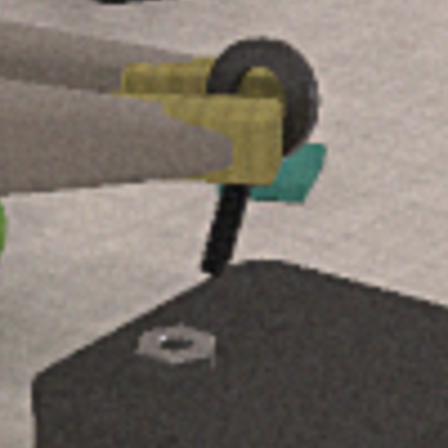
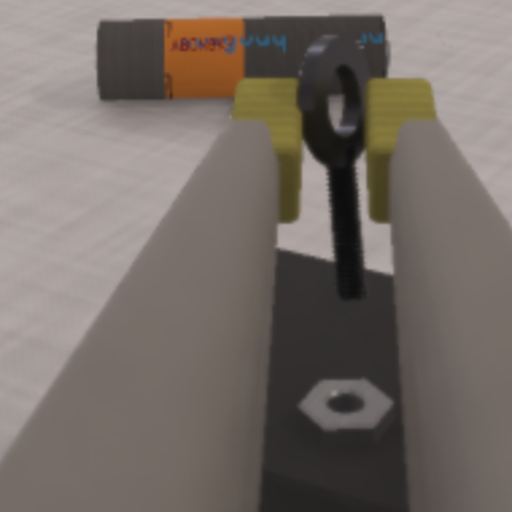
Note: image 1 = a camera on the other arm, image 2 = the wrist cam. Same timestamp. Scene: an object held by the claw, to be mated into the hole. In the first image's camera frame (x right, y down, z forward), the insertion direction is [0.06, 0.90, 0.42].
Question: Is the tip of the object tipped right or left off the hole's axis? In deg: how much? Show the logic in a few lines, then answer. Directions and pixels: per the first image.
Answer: Tip at (212, 271)
30 mm back along its center line: (274, 55)
If it were straight, that would be at (210, 51)
The difference has a component of 63.9 px right
At about 8.09 px/mm, that's 63.9 / 8.09 = 7.9 mm
Its top leans asin(7.9 / 30) = 15° that way, so its tip points left
Answer: Left, 15 deg
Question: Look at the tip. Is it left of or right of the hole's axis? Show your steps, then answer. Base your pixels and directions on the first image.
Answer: Tip at (212, 271), hole at (175, 342)
Gap along the axis ≈ 11.0 mm
Pushed straight in, it lands at (213, 347)
Its miss has a component of 38.1 px right
Scale that way ≈ 7.55 px/mm
Offset = 38.1 / 7.55 = 5.0 mm
Answer: Right
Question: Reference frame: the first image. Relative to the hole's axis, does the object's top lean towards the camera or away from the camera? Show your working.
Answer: If it were straight, the object would be seen about 66° from end-on
It's seen about 69° from end-on
Its top leans 69 - 66 = 3° away from the camera, so its tip points towards the camera
Answer: Away
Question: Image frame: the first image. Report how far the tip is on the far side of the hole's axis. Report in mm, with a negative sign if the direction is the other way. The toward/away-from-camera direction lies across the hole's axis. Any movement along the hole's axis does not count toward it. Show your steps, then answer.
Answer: The first image: tip at (212, 271), hole at (175, 342)
The second image: tip at (352, 297), hole at (345, 401)
Let g be the gap along the axis, d the offset away from the first image's camera, and s the offset to the right in the first image
s ≈ 5.0 mm
In the first image it looks 9.1 mm out along the axis: 0.9 g + 0.43 d = 9.1
In the second image it looks 0.7 mm across the axis (right is positive): -0.98 d - 0.2 s = 0.7
Solving: g = 10.9 mm, d = -1.7 mm
Answer: -1.7
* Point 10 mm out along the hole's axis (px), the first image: (174, 274)
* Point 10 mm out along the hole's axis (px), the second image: (346, 327)
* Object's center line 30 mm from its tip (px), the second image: (331, 51)
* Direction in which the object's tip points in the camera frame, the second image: [0.08, 1.00, 0.03]
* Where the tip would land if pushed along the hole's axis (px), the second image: (351, 377)
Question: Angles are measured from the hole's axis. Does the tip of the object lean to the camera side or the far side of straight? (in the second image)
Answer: It leans to the camera side, by 15°.
